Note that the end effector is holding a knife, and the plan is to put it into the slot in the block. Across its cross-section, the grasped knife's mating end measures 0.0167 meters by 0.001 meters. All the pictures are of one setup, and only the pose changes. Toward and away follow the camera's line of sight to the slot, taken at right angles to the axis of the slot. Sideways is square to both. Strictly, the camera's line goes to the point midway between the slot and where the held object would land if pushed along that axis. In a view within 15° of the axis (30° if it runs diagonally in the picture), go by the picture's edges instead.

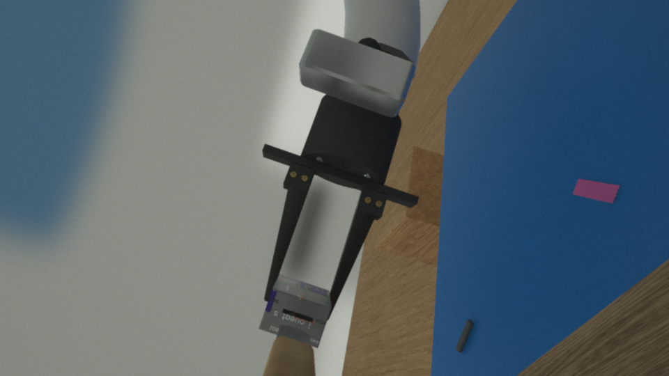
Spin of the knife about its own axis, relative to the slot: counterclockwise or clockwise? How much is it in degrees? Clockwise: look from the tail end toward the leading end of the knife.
clockwise, 1°
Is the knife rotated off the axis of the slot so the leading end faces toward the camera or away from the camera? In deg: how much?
away, 6°
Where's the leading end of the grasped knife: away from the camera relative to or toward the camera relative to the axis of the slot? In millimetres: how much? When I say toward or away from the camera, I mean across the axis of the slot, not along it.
away, 4 mm
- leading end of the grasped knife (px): (295, 327)

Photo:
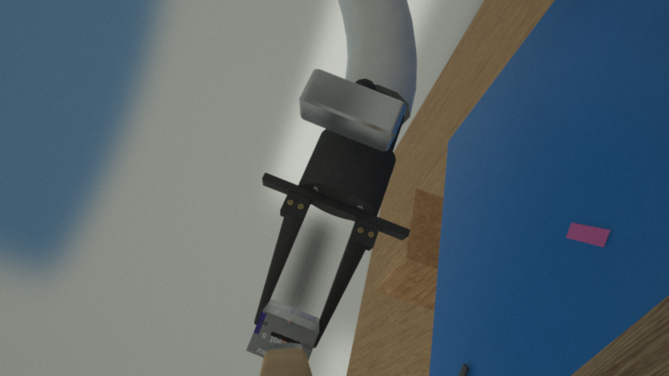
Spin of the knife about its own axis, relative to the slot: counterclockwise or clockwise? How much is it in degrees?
counterclockwise, 23°
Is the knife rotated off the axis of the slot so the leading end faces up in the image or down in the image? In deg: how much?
down, 5°
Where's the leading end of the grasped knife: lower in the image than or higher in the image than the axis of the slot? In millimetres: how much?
higher, 2 mm
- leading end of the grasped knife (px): (284, 343)

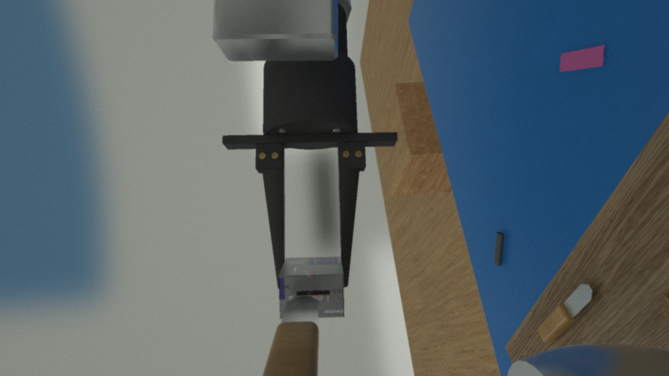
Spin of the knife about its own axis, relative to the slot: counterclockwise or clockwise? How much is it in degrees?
0°
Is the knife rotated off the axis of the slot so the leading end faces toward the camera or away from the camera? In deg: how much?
0°
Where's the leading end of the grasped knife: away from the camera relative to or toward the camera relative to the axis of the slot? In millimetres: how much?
away, 2 mm
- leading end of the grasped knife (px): (303, 296)

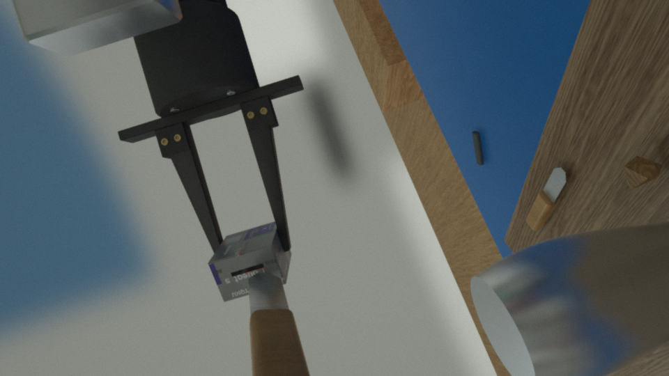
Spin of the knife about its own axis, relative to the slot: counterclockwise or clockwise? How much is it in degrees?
clockwise, 23°
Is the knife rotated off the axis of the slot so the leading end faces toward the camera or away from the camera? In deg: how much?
away, 5°
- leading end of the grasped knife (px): (263, 273)

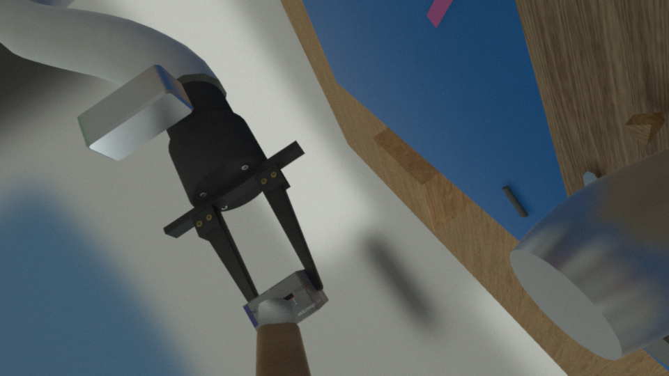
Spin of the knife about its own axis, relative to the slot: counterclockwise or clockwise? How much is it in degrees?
clockwise, 32°
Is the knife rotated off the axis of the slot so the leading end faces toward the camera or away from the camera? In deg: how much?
away, 11°
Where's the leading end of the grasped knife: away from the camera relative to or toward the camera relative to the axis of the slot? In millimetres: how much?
0 mm
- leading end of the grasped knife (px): (274, 298)

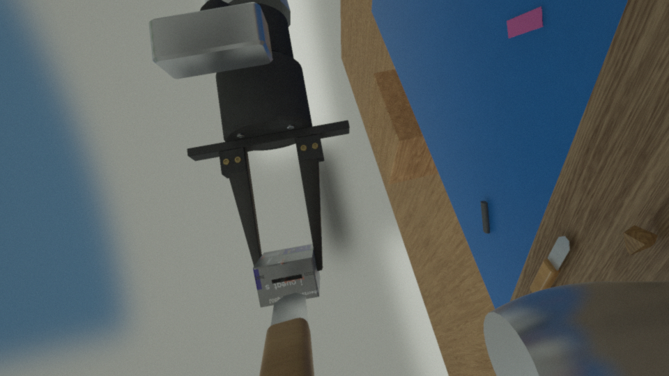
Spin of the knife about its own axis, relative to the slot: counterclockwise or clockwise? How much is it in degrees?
counterclockwise, 4°
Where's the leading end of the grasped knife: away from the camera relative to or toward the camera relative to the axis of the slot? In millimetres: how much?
away, 2 mm
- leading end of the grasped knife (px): (290, 294)

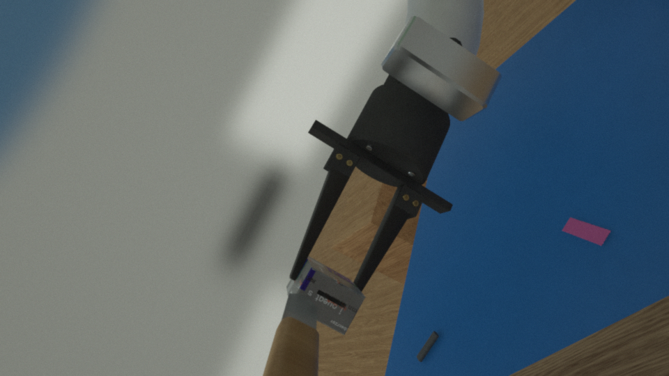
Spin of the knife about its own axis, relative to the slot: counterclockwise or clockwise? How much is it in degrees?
counterclockwise, 3°
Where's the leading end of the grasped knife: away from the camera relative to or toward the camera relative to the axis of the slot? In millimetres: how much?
toward, 8 mm
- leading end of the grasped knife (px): (303, 296)
